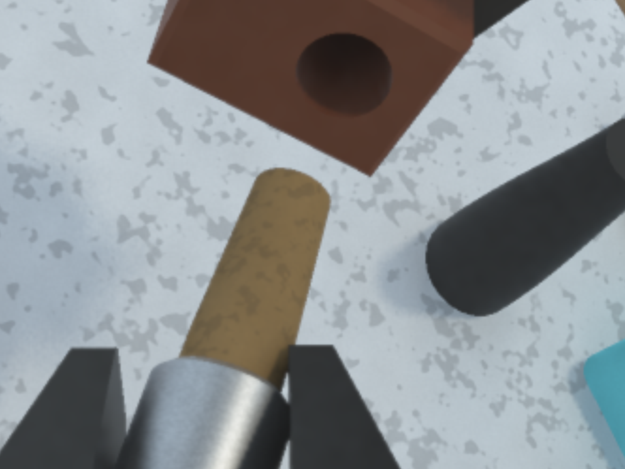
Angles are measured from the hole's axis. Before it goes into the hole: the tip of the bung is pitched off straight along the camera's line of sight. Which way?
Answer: Toward the lens

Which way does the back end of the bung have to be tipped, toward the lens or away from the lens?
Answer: Toward the lens

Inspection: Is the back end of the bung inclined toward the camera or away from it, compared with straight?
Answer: The back end is inclined 15° away from the camera.

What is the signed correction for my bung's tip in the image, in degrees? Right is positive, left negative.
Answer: -8°

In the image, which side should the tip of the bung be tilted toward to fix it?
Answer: Left

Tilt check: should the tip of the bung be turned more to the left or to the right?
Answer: left

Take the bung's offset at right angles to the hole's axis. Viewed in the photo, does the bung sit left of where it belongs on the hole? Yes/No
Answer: Yes

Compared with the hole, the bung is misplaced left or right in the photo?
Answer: Left

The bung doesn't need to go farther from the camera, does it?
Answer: No, it doesn't.
